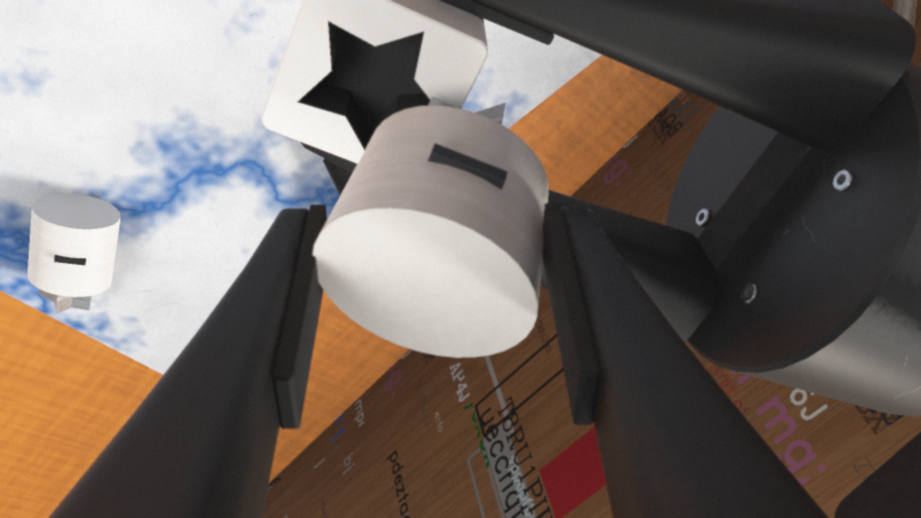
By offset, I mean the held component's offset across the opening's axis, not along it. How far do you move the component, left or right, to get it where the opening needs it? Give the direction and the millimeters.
18.1 mm left

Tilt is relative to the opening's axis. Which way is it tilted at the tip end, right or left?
right

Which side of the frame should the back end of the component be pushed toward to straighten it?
Right

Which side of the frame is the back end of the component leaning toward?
Left

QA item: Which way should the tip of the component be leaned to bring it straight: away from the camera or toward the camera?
The tip should be leaned 3° toward the camera.

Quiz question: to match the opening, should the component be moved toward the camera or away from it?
Toward it

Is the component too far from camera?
Yes

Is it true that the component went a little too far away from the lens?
Yes

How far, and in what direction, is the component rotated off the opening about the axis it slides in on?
5 degrees counterclockwise

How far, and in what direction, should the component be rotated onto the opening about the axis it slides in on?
5 degrees clockwise
